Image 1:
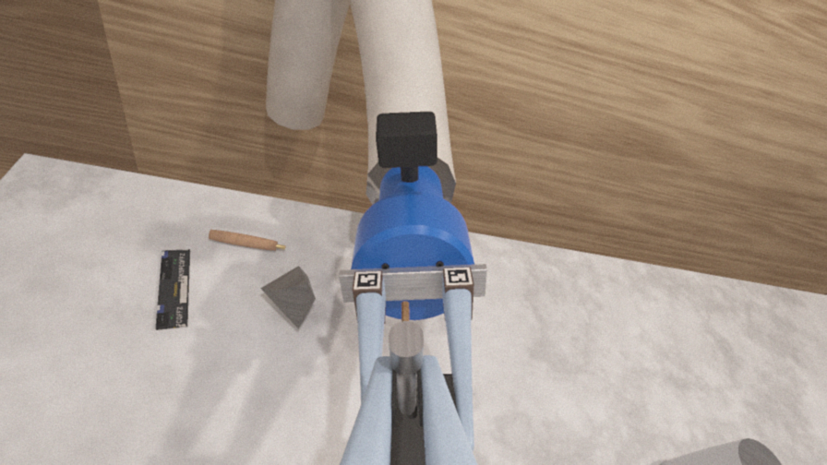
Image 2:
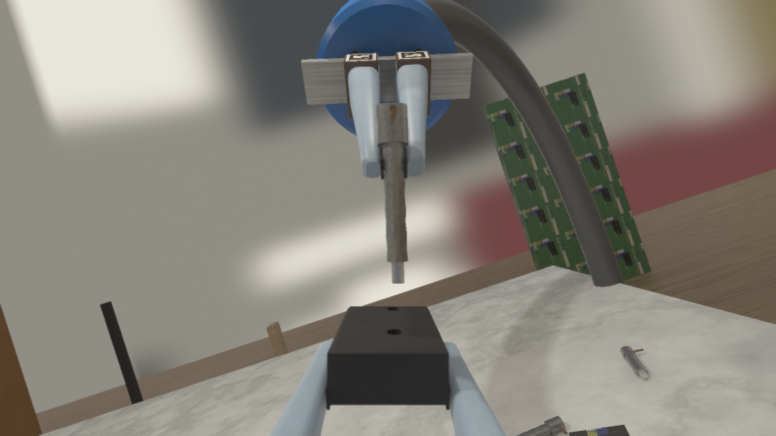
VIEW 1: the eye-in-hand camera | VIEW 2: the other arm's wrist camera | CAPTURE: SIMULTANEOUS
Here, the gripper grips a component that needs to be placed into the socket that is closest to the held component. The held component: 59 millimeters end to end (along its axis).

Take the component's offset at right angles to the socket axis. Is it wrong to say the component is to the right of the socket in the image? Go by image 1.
Yes
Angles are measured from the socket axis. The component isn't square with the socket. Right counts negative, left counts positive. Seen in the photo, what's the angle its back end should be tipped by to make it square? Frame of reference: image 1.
2.2°
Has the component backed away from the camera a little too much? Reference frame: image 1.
No
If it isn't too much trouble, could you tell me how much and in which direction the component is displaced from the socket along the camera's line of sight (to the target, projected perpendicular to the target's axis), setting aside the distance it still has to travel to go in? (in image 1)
3 mm toward the camera
